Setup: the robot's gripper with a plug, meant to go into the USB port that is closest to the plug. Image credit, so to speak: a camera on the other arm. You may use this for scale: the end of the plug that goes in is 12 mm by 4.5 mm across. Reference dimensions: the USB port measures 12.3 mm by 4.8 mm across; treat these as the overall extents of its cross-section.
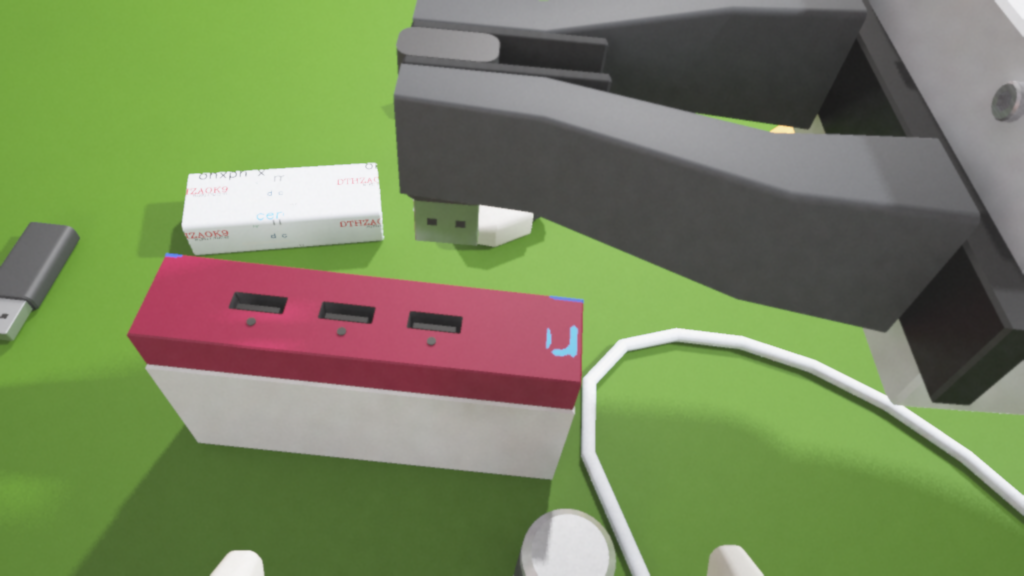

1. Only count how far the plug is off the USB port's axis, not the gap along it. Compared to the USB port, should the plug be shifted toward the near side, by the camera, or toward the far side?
Toward the near side, 0.8 mm.
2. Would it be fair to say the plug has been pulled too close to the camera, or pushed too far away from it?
pushed
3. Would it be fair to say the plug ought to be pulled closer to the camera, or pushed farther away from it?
pulled
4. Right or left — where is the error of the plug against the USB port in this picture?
Right
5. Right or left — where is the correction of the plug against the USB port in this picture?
Left
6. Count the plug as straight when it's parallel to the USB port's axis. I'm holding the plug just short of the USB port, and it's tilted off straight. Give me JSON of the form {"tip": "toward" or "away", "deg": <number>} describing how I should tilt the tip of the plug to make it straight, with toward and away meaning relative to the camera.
{"tip": "away", "deg": 3}
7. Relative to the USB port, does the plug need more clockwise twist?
Yes.
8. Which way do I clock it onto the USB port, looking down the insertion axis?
Clockwise
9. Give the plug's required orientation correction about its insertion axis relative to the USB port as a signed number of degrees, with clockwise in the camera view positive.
2°
